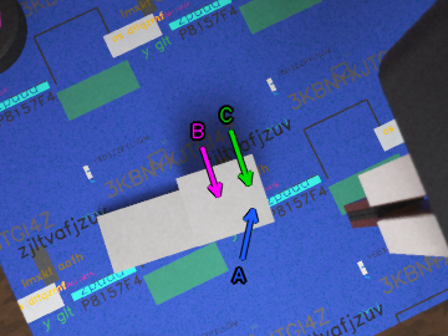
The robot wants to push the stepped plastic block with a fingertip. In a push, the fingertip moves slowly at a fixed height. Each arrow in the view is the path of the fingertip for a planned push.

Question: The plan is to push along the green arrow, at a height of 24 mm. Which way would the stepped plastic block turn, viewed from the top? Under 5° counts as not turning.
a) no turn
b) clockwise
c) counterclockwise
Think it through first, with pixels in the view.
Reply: The push goes from [231, 131] to [248, 183].
In the view, it goes mostly down.
The center of mass is at [209, 209].
The push's line passes right of the center of mass.
Pushing down, right of the center of mass, turns it clockwise.
Answer: b
